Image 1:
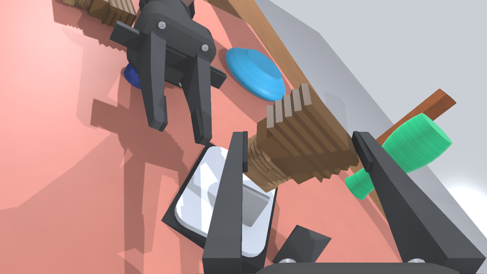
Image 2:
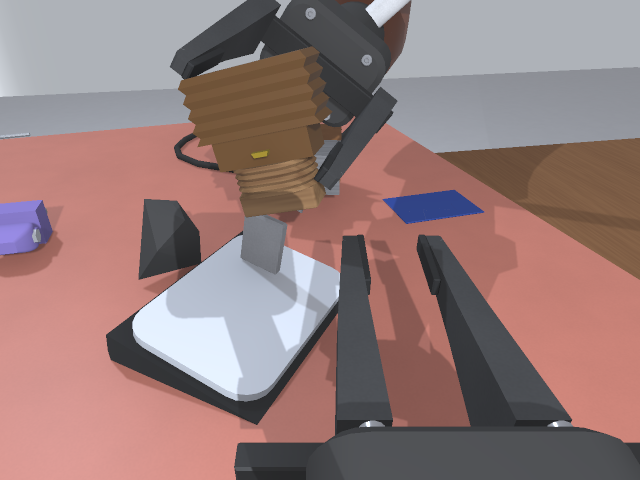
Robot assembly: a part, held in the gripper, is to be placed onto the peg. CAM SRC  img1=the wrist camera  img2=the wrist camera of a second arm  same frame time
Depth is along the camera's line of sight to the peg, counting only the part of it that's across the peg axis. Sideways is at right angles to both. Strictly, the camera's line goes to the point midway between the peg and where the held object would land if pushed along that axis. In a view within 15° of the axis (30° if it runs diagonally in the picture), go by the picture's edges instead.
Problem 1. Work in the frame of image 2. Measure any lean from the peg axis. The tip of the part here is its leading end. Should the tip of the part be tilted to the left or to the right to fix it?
The tip should be tilted to the left.
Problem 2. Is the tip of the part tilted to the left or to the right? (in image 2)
The tip is tilted to the right.
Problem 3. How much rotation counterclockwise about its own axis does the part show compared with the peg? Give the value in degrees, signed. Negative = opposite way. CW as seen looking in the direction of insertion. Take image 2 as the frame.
+13
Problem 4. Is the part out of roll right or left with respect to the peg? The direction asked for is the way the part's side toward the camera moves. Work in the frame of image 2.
right
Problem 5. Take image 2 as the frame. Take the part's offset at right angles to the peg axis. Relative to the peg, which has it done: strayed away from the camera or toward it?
toward
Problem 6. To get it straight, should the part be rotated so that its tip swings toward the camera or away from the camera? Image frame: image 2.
Away from the camera
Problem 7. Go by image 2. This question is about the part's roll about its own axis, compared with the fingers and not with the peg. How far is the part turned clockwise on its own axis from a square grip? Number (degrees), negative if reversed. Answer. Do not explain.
+4
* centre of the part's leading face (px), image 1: (250,169)
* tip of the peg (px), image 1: (256,191)
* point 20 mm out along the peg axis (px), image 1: (272,166)
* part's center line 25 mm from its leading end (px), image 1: (287,148)
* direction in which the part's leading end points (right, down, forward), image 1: [-0.76, 0.47, 0.44]
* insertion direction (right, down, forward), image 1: [-0.42, 0.75, 0.52]
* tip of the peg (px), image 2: (266,216)
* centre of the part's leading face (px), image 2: (286,205)
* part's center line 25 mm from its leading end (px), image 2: (268,141)
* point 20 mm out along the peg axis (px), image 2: (272,172)
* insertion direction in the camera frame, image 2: [-0.17, 0.80, 0.57]
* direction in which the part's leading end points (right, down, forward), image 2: [0.23, 0.89, 0.38]
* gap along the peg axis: 10.2 mm
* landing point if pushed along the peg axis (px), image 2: (282,227)
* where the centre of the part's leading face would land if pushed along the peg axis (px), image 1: (242,181)
